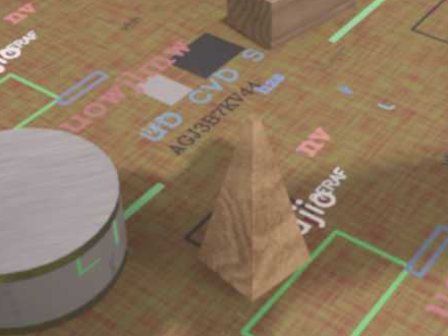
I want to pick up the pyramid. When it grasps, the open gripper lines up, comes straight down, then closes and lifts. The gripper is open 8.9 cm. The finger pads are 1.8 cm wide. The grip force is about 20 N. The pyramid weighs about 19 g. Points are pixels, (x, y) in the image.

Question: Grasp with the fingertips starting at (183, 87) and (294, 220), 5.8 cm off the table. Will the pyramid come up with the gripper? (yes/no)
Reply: yes
